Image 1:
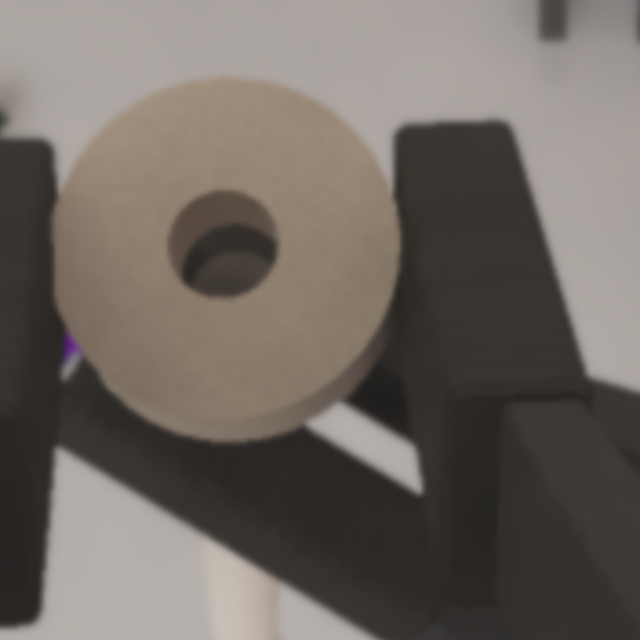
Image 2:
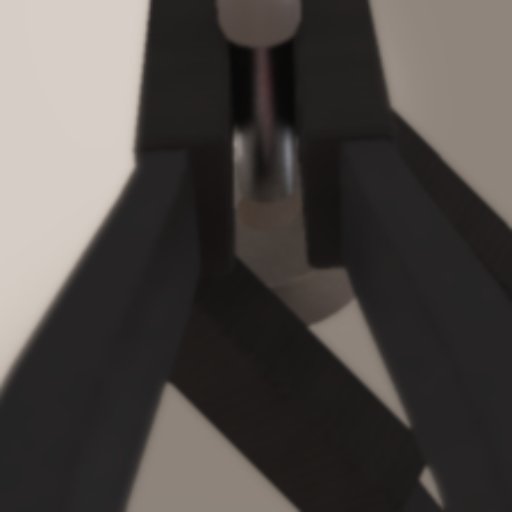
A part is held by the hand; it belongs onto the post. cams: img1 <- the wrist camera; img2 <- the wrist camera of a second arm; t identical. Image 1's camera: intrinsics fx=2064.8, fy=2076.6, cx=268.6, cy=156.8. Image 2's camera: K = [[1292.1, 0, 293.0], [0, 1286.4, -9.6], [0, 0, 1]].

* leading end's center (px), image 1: [234, 275]
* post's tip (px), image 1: [237, 296]
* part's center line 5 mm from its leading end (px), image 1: [227, 255]
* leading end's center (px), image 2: [269, 206]
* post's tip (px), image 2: [267, 181]
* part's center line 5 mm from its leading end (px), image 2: [276, 237]
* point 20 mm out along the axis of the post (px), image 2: [273, 305]
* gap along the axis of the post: 4 mm
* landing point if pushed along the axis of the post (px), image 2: [268, 180]
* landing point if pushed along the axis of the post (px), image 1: [234, 295]
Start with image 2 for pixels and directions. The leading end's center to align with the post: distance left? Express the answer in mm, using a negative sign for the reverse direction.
0
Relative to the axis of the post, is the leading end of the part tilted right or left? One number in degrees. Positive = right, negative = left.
-7
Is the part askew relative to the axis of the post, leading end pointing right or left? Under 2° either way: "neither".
left
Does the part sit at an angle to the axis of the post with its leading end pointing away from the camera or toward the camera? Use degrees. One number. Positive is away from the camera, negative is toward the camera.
-1
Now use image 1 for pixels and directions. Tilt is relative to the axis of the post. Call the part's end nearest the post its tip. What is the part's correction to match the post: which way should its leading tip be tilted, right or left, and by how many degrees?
Left, 5 degrees
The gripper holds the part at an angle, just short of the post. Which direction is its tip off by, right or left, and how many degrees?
Right, 5 degrees
